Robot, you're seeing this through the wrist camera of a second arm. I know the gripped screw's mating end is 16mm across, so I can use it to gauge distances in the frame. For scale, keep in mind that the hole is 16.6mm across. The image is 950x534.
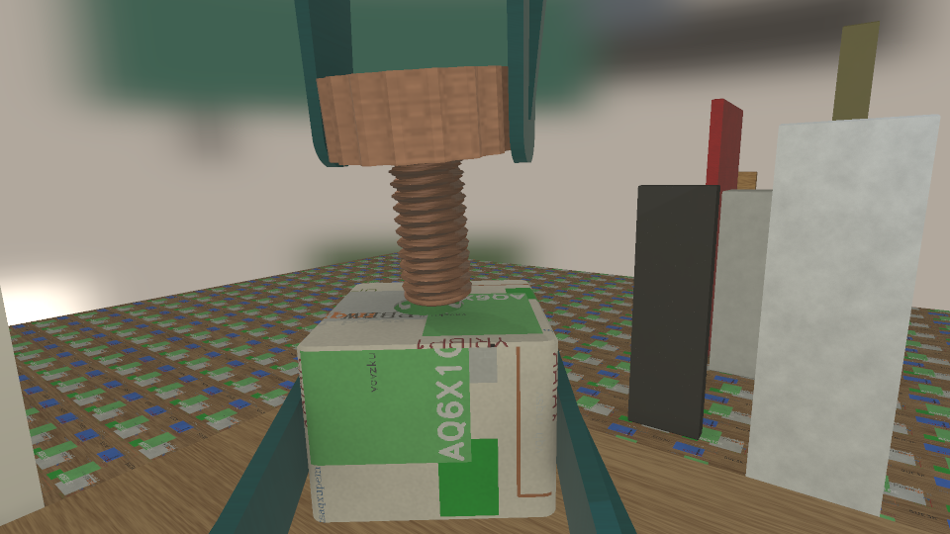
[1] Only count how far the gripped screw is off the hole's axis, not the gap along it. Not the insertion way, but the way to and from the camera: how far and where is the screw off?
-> 4 mm too close to the camera
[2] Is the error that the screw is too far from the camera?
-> No
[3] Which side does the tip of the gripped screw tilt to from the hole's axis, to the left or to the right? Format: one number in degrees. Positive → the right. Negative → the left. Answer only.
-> +3
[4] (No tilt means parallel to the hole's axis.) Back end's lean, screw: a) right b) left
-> b
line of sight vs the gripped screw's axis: 68°
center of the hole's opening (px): x=428, y=304
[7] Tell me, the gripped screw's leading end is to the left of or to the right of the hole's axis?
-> right
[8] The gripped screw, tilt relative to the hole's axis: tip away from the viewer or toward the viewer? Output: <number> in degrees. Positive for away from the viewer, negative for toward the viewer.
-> +8
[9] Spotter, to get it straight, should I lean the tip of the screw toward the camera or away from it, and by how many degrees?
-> Toward the camera, 8°
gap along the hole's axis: 4 mm
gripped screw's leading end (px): x=438, y=293
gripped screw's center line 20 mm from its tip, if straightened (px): x=434, y=205
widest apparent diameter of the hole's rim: 70 px
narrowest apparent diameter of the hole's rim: 19 px
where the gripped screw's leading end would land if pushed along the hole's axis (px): x=438, y=309
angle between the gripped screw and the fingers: 8°
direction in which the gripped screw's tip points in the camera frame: [0.06, 0.94, 0.34]
